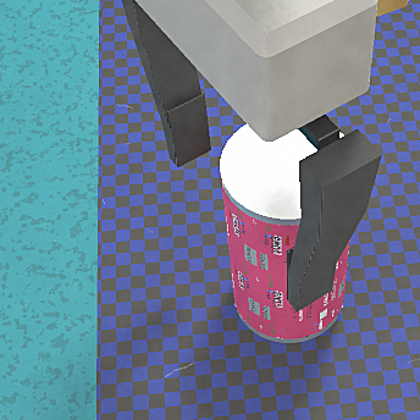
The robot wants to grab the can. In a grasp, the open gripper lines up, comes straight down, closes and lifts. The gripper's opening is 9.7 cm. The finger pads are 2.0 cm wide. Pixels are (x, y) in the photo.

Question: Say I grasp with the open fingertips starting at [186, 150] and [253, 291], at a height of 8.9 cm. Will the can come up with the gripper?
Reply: No.
